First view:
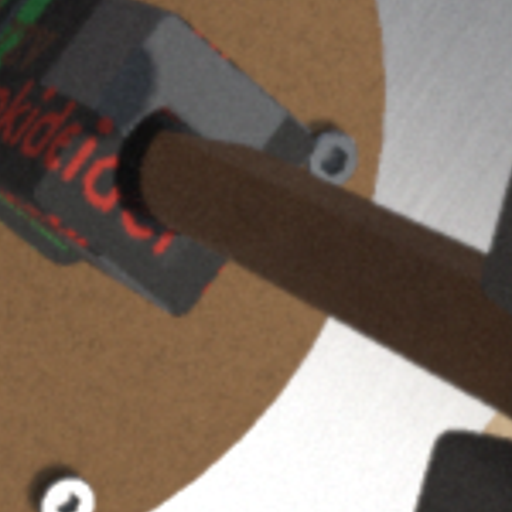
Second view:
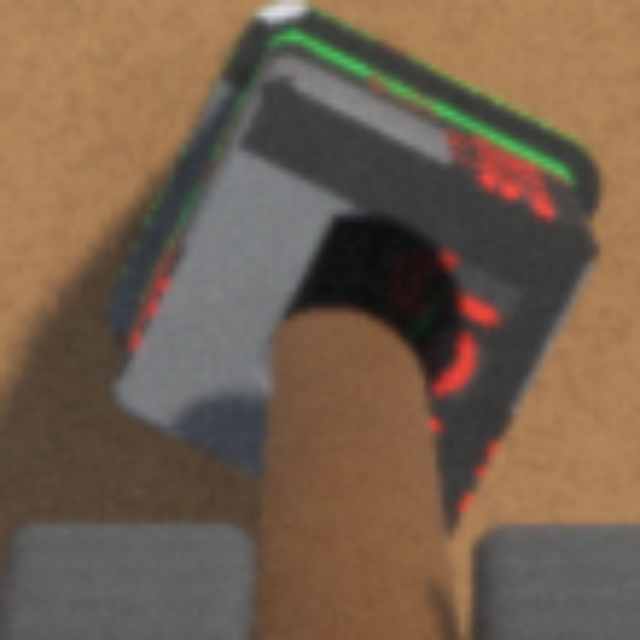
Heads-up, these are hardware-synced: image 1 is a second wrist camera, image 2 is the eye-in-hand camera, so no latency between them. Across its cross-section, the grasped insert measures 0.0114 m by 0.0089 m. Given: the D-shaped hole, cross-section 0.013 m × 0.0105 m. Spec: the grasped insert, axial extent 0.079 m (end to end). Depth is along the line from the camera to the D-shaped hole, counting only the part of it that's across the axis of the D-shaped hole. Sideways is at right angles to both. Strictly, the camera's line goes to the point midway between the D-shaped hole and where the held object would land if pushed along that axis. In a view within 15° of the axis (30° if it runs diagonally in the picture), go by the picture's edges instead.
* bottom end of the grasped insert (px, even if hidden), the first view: (194, 170)
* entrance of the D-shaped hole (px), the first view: (176, 168)
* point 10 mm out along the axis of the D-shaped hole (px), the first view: (226, 192)
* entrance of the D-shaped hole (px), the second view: (354, 320)
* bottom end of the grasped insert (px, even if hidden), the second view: (329, 403)
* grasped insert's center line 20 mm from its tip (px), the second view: (330, 480)
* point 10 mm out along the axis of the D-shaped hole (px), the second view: (354, 351)
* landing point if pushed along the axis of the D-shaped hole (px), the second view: (330, 374)
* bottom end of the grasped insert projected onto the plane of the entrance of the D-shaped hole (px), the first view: (150, 149)

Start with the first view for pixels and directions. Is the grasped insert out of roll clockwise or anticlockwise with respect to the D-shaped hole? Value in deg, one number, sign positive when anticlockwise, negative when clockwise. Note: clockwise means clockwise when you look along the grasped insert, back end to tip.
27

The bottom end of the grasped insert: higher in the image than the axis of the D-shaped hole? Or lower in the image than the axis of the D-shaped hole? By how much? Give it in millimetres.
higher, 0.6 mm

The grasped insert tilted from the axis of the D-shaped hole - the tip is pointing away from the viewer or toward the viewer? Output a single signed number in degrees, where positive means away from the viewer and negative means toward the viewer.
0

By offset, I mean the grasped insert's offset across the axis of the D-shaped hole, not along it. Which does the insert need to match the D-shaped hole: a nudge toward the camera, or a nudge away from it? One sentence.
It needs a nudge away from the camera.

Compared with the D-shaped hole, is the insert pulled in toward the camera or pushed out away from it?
Pulled in

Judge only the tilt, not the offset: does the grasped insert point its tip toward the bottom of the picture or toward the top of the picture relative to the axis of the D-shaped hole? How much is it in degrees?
up, 1 degree

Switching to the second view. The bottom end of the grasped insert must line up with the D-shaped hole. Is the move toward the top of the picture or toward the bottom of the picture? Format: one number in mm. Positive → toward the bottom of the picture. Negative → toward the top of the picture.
-3.3

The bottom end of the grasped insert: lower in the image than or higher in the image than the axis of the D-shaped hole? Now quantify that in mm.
lower, 3.3 mm
